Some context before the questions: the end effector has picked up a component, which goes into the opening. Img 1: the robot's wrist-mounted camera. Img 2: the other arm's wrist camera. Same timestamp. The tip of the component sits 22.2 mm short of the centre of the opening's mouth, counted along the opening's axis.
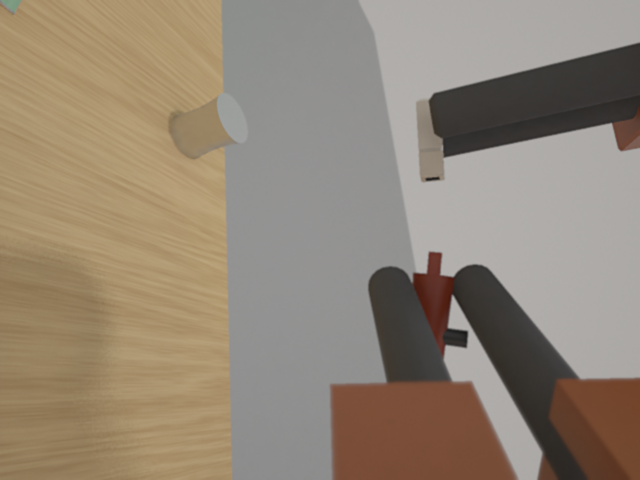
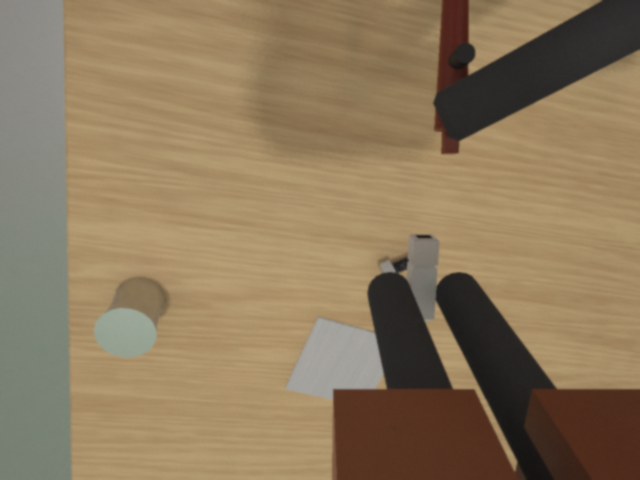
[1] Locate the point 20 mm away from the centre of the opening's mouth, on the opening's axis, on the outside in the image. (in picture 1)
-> [436, 246]
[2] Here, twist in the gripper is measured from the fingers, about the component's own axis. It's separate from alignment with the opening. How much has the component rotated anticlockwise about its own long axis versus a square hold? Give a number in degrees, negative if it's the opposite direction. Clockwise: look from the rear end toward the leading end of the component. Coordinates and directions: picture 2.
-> 15
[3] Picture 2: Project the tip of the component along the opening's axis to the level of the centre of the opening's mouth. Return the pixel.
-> [443, 236]
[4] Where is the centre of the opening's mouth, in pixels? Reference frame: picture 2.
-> [423, 236]
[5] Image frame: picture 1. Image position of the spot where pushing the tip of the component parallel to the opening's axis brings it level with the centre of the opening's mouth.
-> [431, 174]
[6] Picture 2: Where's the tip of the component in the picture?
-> [449, 153]
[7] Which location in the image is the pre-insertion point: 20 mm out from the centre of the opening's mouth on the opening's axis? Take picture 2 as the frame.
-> [428, 162]
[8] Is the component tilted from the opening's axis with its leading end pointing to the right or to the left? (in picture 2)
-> Right
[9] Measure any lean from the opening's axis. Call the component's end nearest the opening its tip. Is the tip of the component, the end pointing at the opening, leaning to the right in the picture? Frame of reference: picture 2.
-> Yes
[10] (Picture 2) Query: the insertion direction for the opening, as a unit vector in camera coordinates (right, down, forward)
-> [0.00, 0.97, 0.25]
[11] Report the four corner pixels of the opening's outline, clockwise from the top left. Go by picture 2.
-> [415, 234], [429, 234], [432, 238], [418, 238]
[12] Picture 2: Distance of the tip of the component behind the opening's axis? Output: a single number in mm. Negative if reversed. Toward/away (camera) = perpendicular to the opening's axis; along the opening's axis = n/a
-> 2
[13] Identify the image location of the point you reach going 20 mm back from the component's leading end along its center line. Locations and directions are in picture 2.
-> [452, 74]
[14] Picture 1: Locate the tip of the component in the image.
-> [435, 252]
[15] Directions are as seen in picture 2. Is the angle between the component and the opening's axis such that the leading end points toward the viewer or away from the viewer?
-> Toward
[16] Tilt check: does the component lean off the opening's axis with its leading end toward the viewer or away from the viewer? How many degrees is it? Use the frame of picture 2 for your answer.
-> 8° toward
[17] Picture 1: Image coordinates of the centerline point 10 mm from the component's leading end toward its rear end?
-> [432, 288]
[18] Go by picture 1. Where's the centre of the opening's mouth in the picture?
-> [432, 178]
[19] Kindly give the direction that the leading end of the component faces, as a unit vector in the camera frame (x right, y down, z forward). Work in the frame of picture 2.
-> [0.00, 0.99, 0.11]
